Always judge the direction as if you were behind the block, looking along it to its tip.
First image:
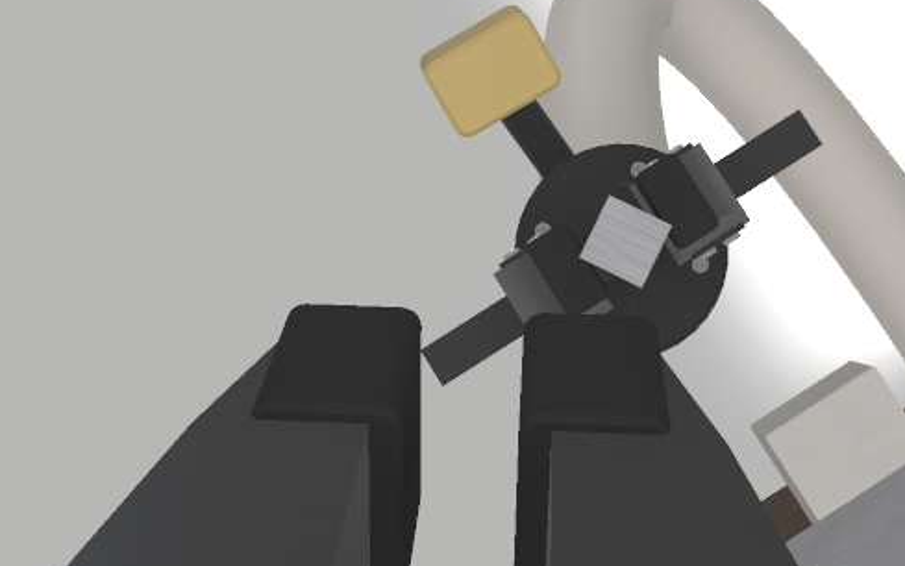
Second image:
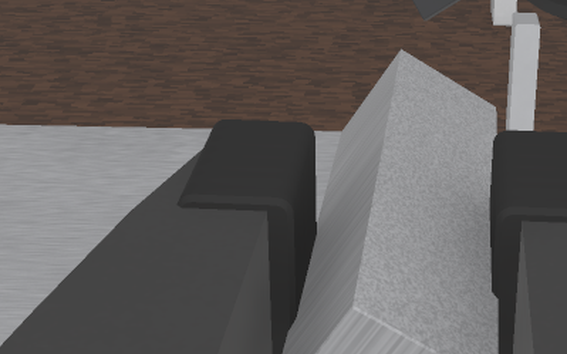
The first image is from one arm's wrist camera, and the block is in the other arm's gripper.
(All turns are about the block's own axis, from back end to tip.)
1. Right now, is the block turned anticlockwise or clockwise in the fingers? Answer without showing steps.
Clockwise

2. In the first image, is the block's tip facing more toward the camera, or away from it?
Toward
